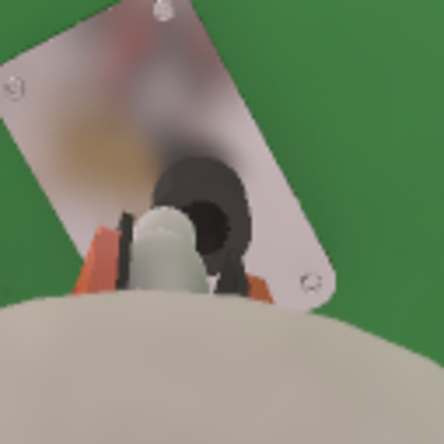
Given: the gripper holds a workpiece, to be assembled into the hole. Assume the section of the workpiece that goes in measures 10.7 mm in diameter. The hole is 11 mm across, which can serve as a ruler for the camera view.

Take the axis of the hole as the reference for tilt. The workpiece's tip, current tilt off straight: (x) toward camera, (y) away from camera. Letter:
y
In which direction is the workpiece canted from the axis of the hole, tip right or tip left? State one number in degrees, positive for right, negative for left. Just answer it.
1.8
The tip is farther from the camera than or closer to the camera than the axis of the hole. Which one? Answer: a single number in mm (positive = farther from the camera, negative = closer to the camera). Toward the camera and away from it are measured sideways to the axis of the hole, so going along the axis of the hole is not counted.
-5.0
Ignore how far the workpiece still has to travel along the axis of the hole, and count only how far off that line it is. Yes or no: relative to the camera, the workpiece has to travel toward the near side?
No
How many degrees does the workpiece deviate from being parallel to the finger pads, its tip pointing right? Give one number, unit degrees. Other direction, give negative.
2.9
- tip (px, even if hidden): (164, 235)
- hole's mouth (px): (201, 229)
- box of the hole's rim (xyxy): [172, 201, 229, 256]
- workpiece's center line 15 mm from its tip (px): (160, 264)
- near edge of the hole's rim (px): (200, 201)
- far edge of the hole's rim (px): (201, 256)
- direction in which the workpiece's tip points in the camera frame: [0.05, -0.12, 0.99]
